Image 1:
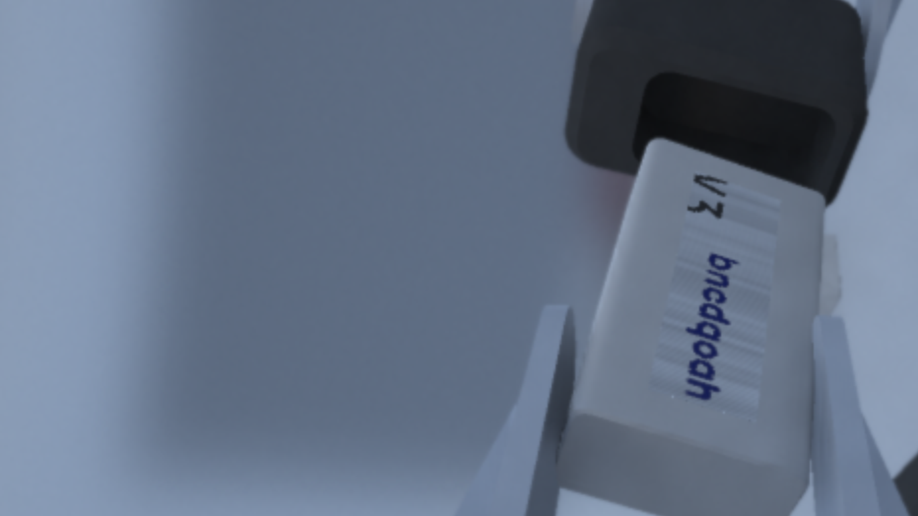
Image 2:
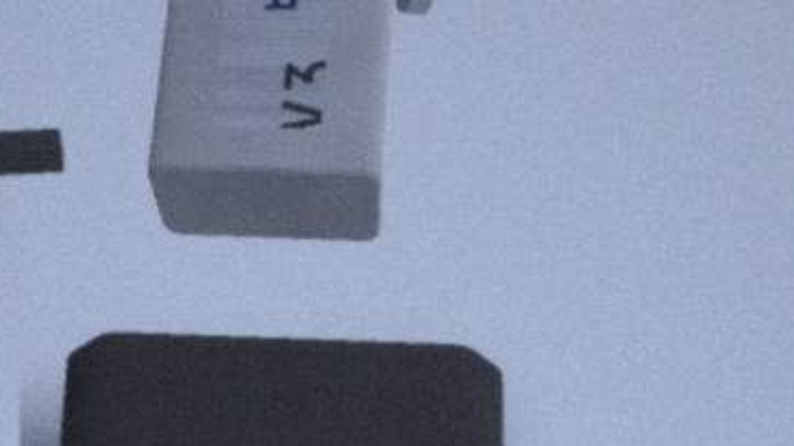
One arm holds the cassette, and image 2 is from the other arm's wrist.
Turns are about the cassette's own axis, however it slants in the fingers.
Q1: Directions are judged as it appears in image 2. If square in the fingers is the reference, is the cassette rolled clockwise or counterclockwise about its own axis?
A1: Counterclockwise
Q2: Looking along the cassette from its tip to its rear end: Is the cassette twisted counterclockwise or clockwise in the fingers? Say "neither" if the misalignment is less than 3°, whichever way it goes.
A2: Counterclockwise
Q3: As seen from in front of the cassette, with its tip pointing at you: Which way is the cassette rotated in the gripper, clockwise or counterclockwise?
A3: Counterclockwise
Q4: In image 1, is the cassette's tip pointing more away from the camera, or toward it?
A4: Away
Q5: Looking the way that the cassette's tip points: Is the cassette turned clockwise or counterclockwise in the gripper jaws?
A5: Clockwise
